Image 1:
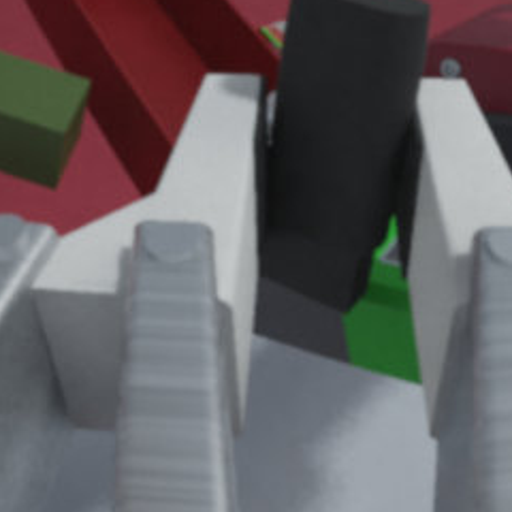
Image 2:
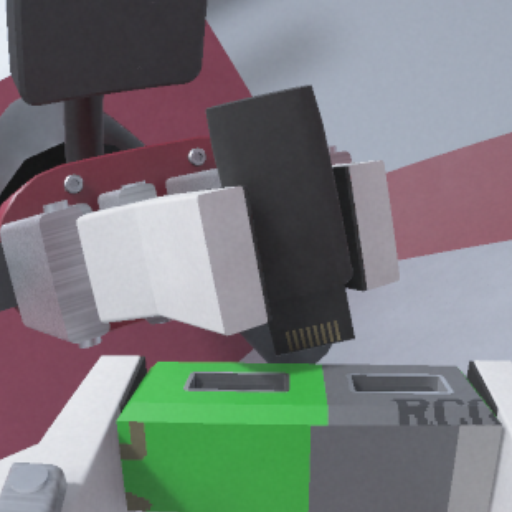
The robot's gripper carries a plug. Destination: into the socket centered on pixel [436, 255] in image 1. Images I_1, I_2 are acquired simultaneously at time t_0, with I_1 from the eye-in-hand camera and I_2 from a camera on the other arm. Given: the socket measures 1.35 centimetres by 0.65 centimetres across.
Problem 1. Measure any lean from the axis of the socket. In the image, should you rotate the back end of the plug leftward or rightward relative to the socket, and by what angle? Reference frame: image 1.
Leftward, 16°
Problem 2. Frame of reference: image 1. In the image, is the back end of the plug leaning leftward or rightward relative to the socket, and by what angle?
Rightward, 16°
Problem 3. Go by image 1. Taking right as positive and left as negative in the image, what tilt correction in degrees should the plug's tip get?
16°
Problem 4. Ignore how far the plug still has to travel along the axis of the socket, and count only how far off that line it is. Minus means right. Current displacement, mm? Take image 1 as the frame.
17 mm
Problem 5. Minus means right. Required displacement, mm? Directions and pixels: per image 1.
-17 mm
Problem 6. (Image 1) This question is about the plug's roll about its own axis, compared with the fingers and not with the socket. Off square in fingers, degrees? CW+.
+29°
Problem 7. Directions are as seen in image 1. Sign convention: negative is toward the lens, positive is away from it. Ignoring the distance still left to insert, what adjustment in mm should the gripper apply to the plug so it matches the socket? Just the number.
6
